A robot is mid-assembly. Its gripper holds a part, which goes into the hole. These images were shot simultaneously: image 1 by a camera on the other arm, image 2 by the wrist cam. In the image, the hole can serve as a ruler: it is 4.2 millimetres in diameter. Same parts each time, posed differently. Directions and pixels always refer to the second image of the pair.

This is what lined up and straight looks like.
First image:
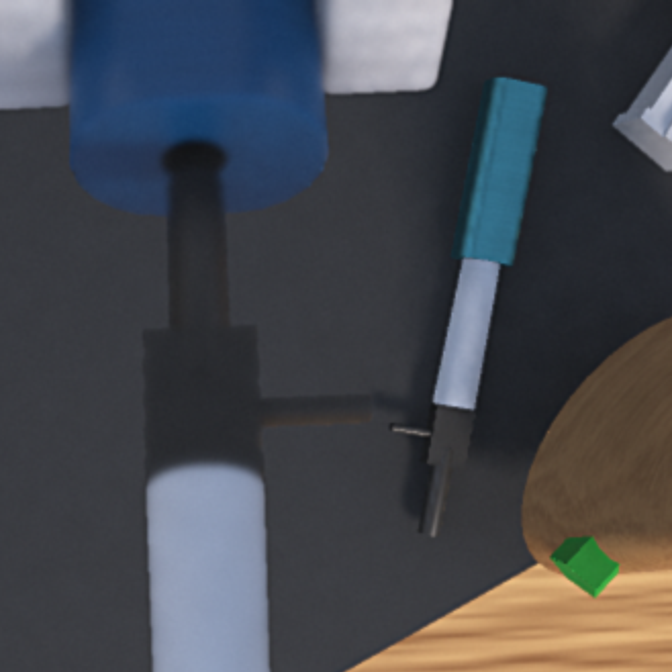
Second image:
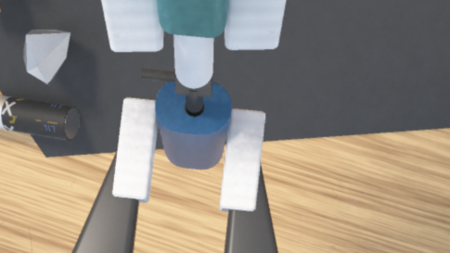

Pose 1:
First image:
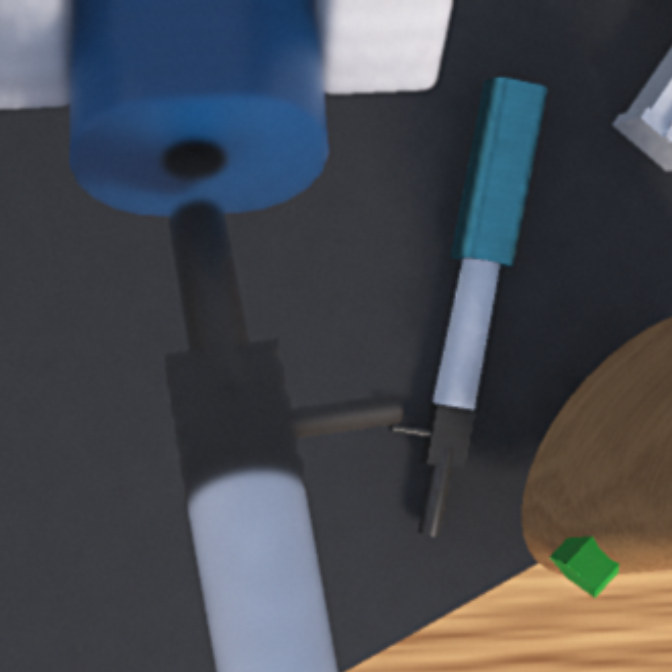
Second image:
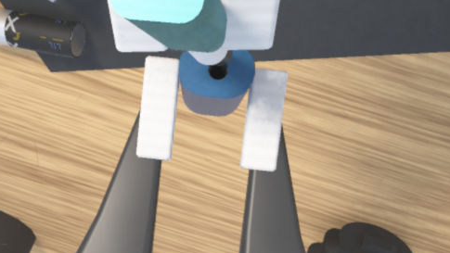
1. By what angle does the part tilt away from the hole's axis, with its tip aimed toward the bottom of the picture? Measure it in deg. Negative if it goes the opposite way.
-4.9
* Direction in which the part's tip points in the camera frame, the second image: [0.15, -0.20, 0.97]
